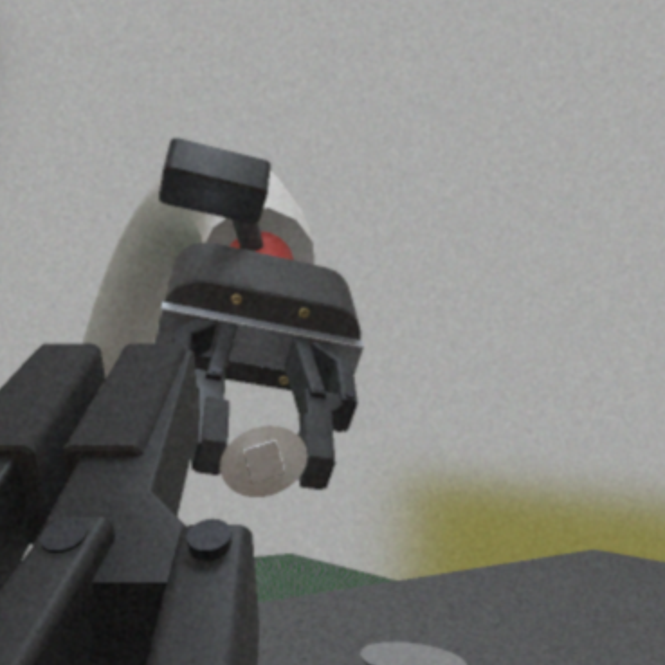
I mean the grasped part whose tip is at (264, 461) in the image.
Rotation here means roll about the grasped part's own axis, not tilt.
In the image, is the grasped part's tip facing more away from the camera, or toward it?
toward
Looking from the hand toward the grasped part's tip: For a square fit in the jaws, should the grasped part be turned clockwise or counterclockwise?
counterclockwise
